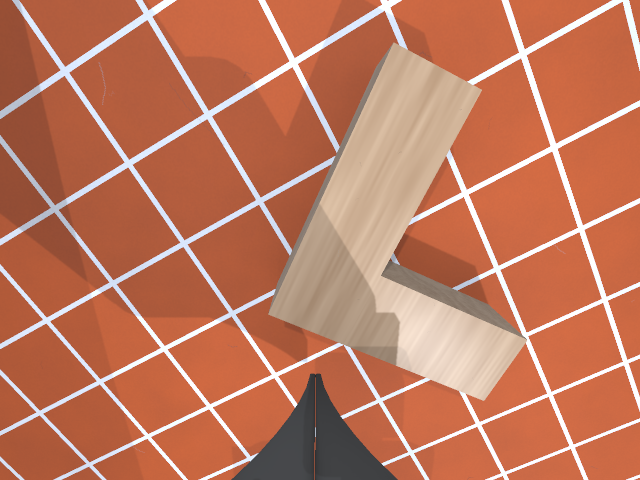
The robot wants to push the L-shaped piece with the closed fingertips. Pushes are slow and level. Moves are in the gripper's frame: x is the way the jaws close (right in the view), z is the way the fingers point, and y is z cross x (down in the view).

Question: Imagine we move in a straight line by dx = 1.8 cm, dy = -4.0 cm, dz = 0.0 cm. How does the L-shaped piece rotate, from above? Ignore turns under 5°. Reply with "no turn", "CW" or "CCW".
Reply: no turn
